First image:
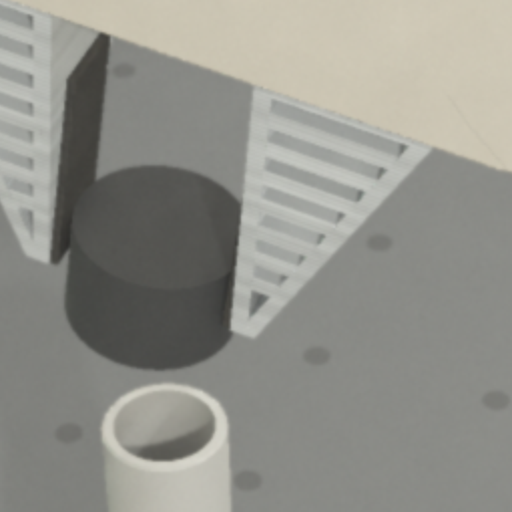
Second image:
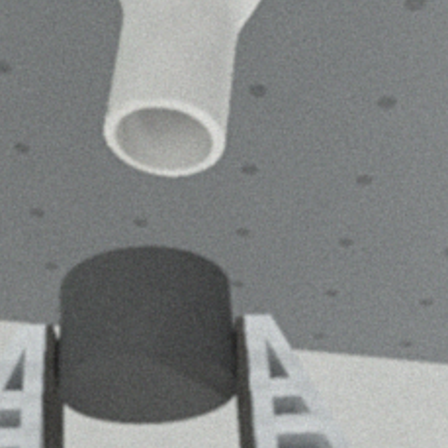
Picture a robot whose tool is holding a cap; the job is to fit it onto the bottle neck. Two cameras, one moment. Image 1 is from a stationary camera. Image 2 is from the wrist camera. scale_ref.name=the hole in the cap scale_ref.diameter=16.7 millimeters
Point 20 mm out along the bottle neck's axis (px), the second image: (144, 274)
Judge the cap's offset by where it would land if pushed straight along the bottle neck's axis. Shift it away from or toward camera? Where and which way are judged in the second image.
Toward
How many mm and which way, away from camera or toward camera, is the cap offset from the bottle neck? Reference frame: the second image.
2.1 mm away from the camera.
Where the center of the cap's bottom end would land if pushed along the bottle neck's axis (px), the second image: (165, 150)
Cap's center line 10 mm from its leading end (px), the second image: (147, 365)
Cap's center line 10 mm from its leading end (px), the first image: (159, 247)
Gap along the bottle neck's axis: 20.8 mm
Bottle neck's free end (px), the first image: (164, 425)
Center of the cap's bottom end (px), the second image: (145, 289)
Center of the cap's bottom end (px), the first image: (151, 308)
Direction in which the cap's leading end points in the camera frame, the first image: [-0.12, 0.71, 0.69]
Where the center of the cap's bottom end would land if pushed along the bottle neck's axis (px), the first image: (159, 437)
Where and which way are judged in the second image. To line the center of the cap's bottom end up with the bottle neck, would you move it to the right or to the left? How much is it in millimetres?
0.4 mm left
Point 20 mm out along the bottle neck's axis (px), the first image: (157, 302)
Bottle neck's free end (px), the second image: (164, 140)
